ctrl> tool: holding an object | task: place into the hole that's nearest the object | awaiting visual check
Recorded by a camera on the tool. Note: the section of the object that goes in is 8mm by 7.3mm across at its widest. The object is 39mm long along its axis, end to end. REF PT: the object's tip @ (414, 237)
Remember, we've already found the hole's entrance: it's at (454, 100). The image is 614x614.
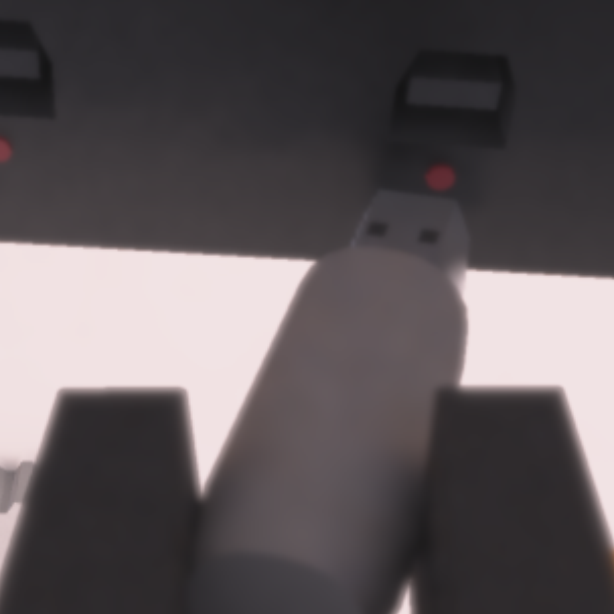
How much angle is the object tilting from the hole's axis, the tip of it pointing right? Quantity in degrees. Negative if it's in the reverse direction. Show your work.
Tip at (414, 237)
30 mm back along its center line: (316, 513)
If it were straight, that would be at (446, 588)
The difference has a component of 116.6 px left
At about 18.07 px/mm, that's 116.6 / 18.07 = 6.5 mm
Its tail end leans asin(6.5 / 30) = 13° that way, so its tip points right
=> 13
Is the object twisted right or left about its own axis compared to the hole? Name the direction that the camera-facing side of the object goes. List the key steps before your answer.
Across its tip, its midline runs from (360, 229) to (469, 245)
Matched to the hole, that would run from (361, 225) to (468, 249)
So it's rolled about 5° left
=> Left
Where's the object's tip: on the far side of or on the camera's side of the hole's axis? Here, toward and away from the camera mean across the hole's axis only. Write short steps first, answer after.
Tip at (414, 237), hole at (454, 100)
Gap along the axis ≈ 4.5 mm
Pushed straight in, it lands at (411, 197)
Its miss has a component of 91.0 px away from the camera
Scale that way ≈ 10.97 px/mm
Offset = 91.0 / 10.97 = 8.3 mm
=> Far side
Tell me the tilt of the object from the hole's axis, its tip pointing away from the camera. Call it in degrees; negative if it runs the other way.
12
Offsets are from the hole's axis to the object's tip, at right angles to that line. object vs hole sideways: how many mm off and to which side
3.9 mm, left
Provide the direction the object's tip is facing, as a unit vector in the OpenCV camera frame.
[0.23, -0.55, 0.80]
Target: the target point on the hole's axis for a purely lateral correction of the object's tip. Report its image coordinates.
(460, 139)
